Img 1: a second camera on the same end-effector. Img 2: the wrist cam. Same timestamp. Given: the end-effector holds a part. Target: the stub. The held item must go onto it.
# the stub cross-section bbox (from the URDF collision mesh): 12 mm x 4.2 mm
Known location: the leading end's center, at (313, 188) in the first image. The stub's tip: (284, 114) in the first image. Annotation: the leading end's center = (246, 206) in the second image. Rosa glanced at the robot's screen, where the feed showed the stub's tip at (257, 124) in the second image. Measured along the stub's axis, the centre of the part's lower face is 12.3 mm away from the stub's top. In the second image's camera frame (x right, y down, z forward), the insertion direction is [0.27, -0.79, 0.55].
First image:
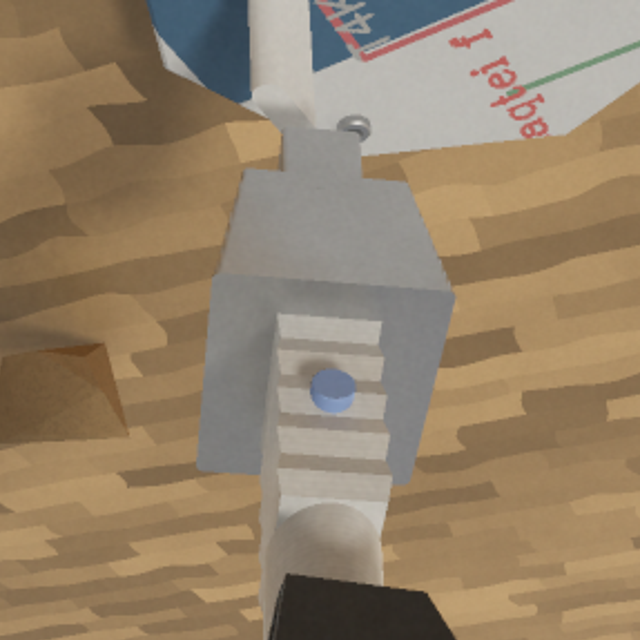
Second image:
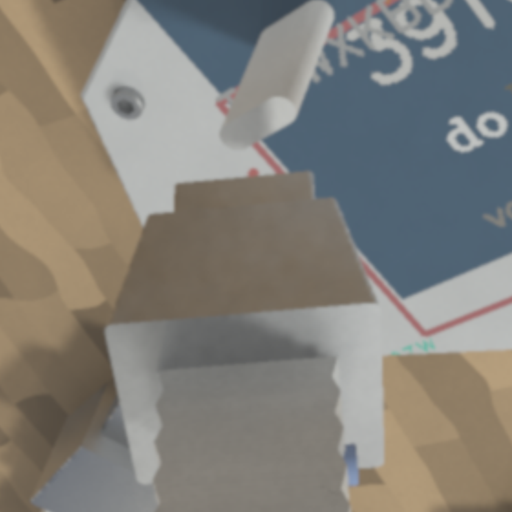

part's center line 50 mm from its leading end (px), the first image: (320, 497)
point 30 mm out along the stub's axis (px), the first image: (293, 319)
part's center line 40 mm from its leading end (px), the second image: (252, 436)
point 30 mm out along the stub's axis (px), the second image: (191, 286)
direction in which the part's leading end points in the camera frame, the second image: [0.00, -0.76, 0.65]
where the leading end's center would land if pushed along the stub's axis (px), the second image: (271, 143)
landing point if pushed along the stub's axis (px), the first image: (308, 106)

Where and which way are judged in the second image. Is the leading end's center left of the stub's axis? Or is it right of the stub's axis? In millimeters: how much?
right, 2.6 mm

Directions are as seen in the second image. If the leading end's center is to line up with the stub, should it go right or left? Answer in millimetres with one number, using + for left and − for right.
2.6

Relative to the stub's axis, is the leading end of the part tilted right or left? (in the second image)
left

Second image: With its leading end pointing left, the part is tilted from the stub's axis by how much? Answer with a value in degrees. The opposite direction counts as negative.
13

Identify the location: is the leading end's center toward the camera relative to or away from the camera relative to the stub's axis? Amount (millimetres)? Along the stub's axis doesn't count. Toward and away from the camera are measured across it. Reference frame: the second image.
away, 2.0 mm

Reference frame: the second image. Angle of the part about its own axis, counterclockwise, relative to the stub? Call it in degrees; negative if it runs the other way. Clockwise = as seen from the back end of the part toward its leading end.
-36

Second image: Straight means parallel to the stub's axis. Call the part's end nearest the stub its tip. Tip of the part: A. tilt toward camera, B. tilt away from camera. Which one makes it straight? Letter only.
A

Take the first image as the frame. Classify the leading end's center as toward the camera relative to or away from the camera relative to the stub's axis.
toward

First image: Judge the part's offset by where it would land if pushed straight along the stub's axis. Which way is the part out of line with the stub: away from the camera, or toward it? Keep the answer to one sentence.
It is out of line toward the camera.
